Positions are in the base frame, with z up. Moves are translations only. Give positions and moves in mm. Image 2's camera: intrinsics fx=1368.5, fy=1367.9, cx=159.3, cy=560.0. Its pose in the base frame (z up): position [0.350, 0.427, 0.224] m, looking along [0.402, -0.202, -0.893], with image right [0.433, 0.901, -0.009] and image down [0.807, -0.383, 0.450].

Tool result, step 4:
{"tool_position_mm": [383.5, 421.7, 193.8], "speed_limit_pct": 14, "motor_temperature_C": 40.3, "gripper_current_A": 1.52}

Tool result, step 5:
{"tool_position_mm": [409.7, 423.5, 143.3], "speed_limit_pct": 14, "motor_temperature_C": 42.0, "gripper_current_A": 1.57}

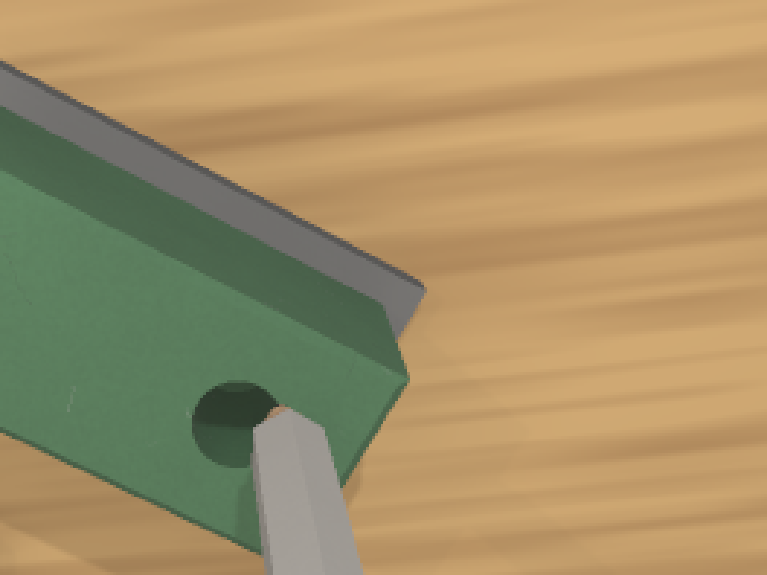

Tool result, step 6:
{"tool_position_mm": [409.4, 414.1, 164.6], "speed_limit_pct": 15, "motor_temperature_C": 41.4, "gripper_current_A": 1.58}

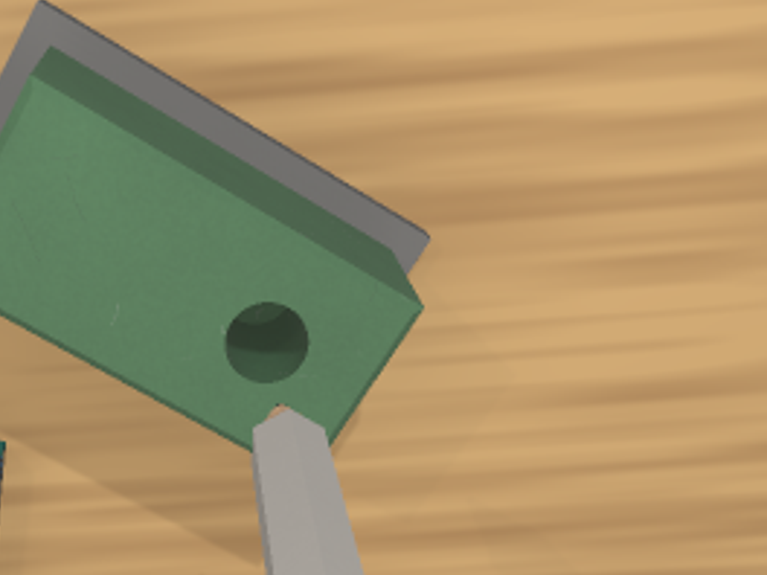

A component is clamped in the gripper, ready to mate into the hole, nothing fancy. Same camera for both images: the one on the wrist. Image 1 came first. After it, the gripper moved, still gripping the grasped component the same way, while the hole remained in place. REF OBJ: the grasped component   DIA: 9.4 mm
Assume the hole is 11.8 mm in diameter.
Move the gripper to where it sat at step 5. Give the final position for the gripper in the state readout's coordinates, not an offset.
[409.7, 423.5, 143.3]
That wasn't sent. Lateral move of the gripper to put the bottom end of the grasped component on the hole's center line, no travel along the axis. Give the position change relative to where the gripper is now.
[0.0, -0.1, 0.0]
